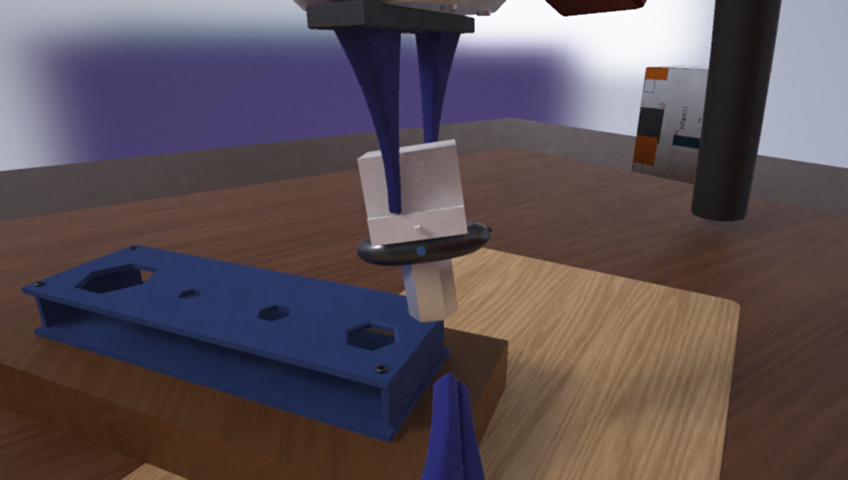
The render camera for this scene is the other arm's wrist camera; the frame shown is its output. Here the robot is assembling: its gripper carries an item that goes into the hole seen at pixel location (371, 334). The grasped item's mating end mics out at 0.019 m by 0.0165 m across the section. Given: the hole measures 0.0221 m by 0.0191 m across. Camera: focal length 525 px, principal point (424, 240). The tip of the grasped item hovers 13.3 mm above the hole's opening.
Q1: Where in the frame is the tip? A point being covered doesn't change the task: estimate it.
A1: (433, 313)

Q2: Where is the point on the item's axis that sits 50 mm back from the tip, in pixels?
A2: (414, 185)

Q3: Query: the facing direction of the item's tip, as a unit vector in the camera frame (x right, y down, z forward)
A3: [0.15, 0.96, 0.25]

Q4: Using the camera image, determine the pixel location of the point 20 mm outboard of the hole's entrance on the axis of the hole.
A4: (369, 290)

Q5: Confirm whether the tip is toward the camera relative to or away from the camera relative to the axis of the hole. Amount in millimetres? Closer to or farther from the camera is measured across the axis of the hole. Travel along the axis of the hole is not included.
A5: Toward, 7.6 mm

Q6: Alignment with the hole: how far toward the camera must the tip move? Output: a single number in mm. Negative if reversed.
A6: -7.6

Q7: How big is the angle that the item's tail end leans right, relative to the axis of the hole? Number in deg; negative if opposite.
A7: -8

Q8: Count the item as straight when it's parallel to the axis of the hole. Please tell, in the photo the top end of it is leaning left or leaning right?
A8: left

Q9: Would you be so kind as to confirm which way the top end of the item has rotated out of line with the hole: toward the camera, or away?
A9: Away

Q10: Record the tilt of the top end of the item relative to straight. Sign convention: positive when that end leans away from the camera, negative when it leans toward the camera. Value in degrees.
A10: 6°

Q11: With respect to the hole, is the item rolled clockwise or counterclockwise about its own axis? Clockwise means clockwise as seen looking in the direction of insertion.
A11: Counterclockwise

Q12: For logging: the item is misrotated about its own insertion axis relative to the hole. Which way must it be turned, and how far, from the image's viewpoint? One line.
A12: clockwise 21 degrees

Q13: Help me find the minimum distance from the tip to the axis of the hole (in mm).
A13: 25.9 mm
